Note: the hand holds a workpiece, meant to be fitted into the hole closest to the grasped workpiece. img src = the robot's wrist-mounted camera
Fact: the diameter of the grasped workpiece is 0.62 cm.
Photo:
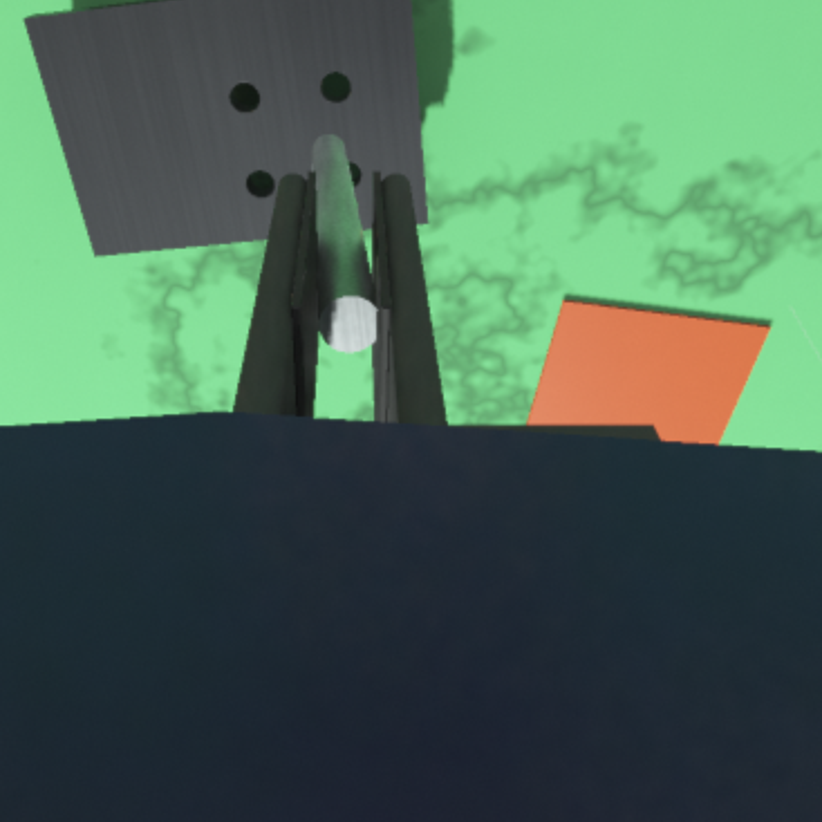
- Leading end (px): [328, 150]
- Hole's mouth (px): [335, 87]
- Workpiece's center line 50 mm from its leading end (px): [340, 244]
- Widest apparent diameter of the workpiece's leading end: 33 px
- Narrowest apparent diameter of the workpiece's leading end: 32 px
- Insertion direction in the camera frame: [0.02, -0.46, 0.89]
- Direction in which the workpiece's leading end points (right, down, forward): [-0.06, -0.40, 0.92]
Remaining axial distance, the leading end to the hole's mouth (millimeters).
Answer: Can't tell exactly from nearly end-on: probably 27 to 46 mm. A side view would settle it.
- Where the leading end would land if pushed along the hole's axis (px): [336, 103]
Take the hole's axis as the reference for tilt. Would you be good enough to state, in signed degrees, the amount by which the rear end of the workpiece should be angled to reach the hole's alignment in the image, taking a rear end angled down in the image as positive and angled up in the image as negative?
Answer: +4°
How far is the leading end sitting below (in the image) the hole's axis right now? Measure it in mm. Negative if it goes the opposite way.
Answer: +3
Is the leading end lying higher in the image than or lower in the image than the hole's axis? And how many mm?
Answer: Lower, 3 mm
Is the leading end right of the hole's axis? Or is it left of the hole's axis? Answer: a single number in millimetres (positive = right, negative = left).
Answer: 0
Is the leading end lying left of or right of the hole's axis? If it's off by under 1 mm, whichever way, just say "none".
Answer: none
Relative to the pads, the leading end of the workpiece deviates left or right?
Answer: Left
